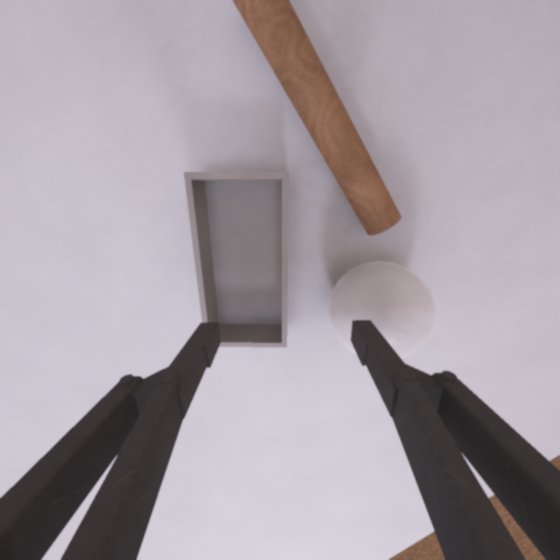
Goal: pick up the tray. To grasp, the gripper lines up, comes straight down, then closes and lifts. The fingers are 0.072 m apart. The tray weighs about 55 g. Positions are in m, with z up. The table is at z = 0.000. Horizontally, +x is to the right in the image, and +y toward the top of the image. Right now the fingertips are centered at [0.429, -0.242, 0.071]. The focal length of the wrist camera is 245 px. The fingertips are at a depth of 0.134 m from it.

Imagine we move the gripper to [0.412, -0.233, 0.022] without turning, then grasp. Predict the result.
A finger hits the tray on the way in.
